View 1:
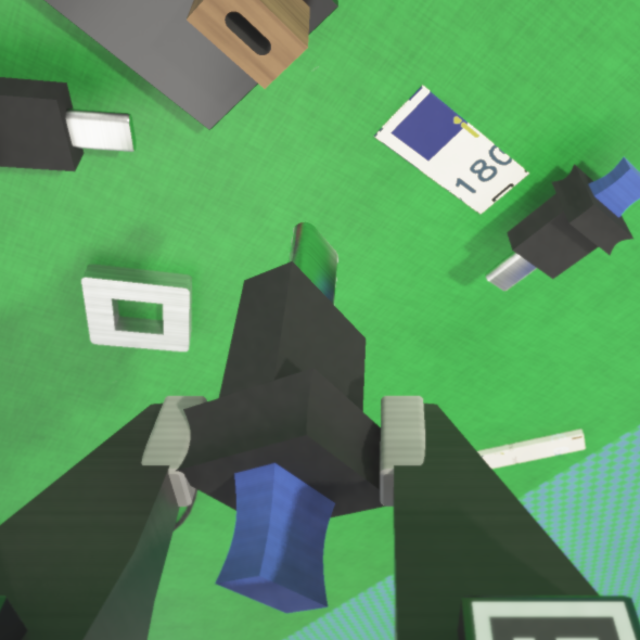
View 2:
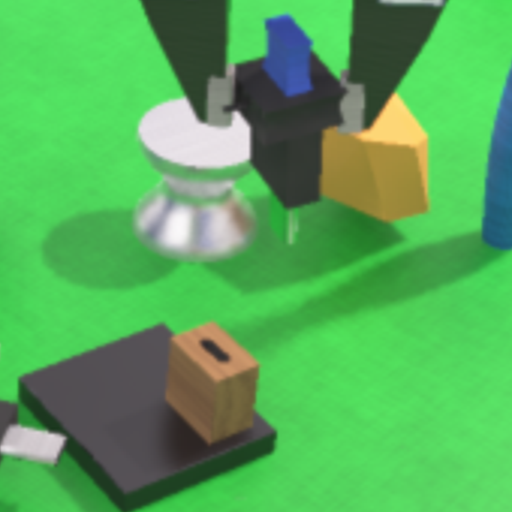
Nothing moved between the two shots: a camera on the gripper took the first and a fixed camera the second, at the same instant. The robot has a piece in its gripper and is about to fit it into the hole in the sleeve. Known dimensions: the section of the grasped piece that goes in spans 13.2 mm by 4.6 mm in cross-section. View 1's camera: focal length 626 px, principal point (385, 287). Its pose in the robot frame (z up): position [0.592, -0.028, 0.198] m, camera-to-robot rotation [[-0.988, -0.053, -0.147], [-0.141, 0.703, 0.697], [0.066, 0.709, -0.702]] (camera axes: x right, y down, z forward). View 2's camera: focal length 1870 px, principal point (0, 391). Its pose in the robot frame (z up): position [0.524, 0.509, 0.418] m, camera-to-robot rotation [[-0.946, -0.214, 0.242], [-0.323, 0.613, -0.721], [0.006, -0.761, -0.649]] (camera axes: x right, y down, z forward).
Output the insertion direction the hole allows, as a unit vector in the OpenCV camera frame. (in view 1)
[-0.07, -0.71, 0.70]
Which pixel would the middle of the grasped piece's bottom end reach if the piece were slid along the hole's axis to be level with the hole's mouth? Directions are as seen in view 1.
(318, 95)
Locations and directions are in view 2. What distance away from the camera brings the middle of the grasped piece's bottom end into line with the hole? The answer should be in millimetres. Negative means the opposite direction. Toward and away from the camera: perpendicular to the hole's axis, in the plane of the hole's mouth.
18
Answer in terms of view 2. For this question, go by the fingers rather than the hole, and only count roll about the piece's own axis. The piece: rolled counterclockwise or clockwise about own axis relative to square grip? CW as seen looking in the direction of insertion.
Counterclockwise
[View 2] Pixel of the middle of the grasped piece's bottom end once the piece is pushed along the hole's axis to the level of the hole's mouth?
(262, 392)
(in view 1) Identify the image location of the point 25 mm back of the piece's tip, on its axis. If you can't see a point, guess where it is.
(304, 339)
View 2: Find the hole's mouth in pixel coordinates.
(215, 350)
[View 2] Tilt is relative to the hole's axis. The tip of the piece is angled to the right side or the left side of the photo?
It is angled to the right side.
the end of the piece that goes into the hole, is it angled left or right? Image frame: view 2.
right
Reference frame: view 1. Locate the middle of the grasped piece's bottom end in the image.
(316, 242)
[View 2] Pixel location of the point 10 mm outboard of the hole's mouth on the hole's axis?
(217, 326)
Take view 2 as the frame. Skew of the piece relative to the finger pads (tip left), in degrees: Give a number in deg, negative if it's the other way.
-0.7
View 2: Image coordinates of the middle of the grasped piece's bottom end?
(282, 231)
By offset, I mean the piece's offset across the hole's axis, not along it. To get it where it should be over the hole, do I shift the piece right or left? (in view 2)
left
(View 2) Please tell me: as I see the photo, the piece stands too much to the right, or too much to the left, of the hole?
Too much to the right
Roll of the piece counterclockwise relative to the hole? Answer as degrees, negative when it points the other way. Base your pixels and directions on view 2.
-12.1
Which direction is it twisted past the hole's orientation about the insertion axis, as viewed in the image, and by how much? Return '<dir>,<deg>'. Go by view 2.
clockwise,12.1
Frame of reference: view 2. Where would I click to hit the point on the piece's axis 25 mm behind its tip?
(284, 162)
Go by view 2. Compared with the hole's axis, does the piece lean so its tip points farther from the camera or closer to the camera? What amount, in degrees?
3.2 deg farther
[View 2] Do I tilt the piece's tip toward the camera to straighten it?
Yes.
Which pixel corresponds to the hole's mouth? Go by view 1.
(248, 33)
